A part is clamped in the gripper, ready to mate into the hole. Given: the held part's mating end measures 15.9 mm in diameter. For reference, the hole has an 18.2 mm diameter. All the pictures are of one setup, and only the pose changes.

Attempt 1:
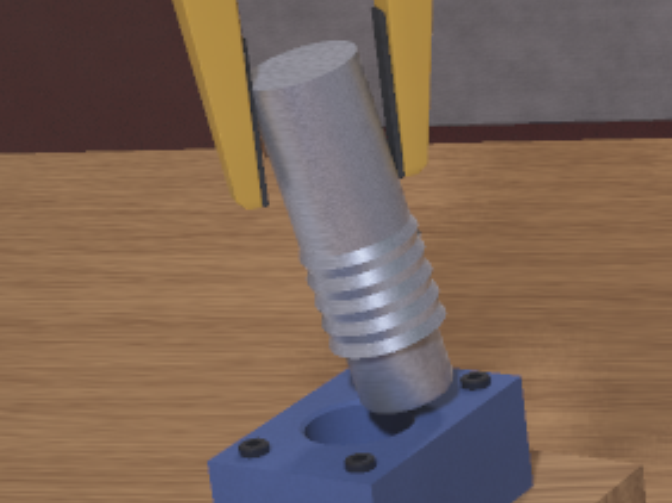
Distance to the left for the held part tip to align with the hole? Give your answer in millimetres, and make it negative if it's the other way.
8.6
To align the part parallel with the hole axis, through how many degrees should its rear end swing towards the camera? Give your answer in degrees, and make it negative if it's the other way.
-3
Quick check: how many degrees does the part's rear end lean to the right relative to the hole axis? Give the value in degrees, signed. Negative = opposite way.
-10
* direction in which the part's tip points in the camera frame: [0.29, 0.88, 0.38]

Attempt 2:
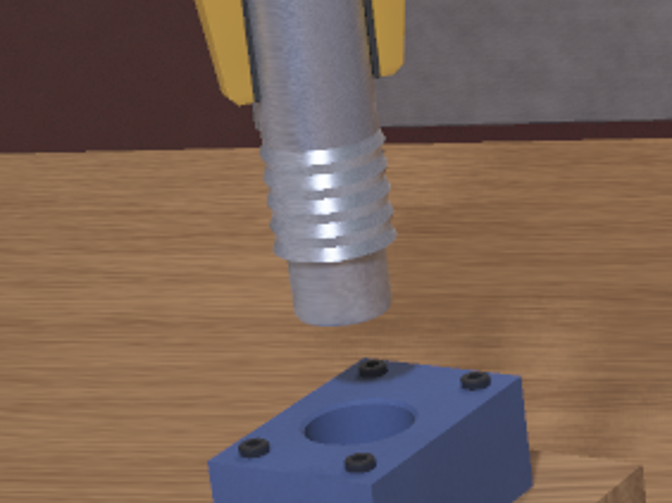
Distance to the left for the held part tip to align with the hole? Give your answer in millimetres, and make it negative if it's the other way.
0.0
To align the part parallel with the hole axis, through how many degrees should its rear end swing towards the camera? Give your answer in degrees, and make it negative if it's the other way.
0
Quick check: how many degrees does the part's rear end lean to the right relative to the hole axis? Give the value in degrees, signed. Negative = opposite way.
0
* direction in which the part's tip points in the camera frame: [0.11, 0.94, 0.34]

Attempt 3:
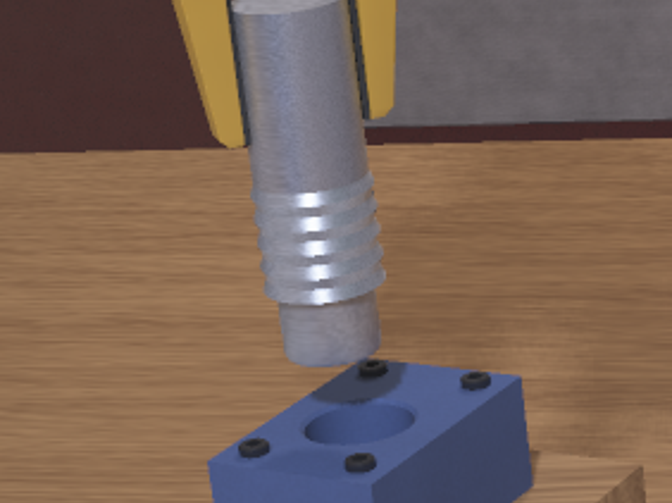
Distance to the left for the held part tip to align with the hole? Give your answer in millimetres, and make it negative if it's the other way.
-2.5
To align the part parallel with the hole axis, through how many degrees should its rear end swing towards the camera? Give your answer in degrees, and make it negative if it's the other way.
0
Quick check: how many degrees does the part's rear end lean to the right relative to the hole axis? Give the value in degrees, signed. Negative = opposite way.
0
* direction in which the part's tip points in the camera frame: [0.11, 0.94, 0.33]

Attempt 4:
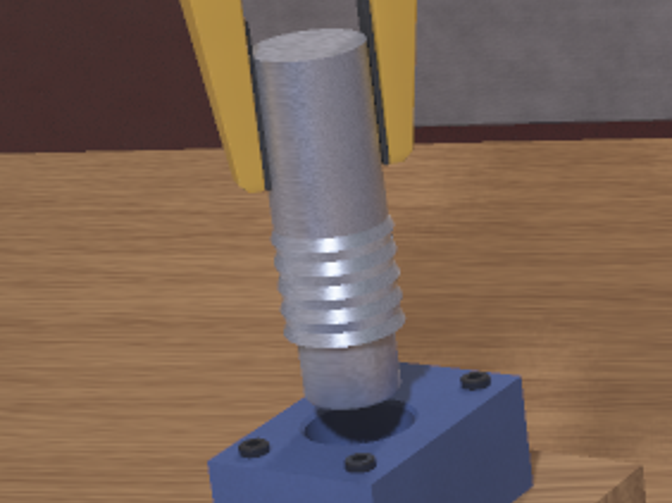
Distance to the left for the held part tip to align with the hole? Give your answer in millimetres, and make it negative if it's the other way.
-0.2
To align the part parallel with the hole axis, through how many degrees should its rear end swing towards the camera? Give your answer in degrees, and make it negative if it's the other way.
0
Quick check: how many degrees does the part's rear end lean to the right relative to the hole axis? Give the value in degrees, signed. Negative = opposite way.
0
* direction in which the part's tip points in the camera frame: [0.11, 0.93, 0.34]

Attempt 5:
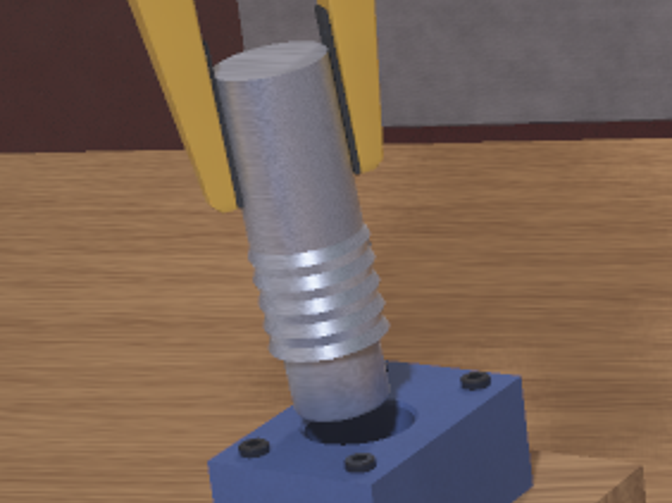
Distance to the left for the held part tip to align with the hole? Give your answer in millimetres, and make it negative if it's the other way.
-2.1
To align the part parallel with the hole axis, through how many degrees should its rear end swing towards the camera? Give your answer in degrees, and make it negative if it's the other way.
-1
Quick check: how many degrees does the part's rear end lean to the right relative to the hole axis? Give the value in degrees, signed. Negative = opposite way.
-4
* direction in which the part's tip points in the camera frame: [0.19, 0.92, 0.35]

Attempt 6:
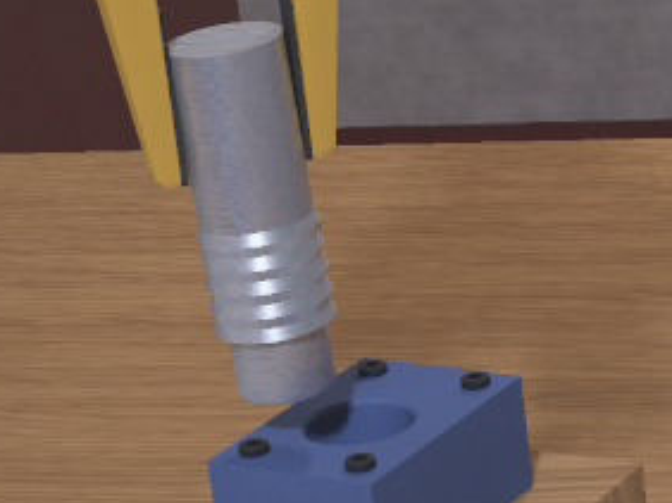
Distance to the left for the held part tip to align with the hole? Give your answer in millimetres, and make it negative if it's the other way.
-10.6
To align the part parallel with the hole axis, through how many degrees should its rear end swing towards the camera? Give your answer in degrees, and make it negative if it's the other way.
-1
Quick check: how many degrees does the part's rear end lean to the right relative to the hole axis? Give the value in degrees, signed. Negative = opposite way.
-2
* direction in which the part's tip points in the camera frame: [0.15, 0.93, 0.35]

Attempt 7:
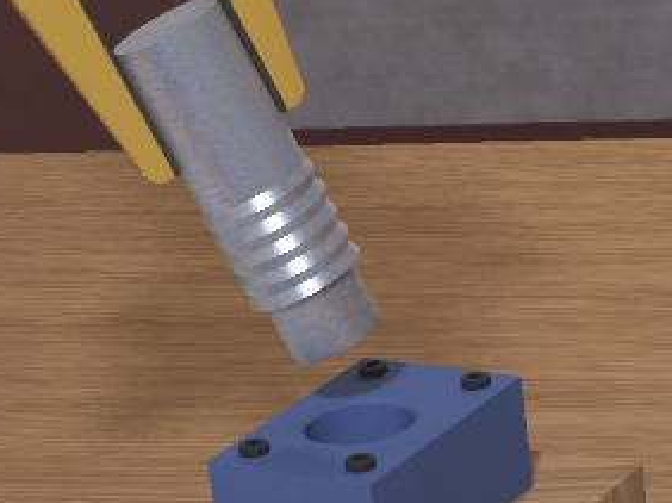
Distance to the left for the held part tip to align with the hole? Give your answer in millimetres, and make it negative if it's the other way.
-1.6
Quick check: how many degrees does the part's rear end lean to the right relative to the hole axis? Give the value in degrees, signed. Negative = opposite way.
-20
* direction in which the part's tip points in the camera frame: [0.45, 0.84, 0.30]

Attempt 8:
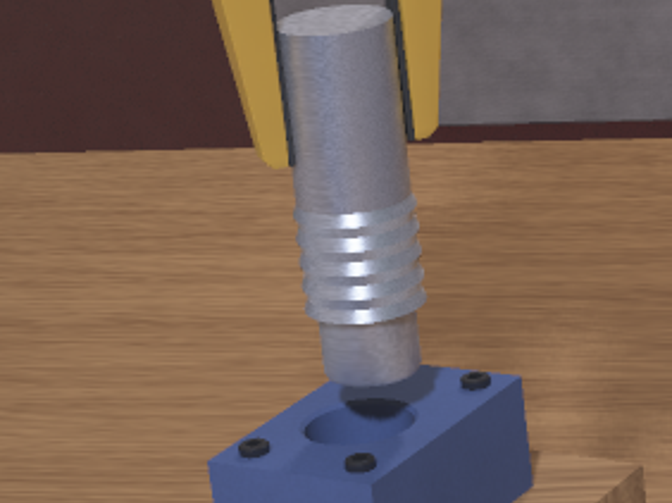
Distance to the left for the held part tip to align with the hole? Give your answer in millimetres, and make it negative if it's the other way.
3.5
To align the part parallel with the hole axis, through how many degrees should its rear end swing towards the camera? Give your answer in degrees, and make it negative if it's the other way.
0
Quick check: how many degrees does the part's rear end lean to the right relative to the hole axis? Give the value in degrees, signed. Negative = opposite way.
1
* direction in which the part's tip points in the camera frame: [0.10, 0.94, 0.33]
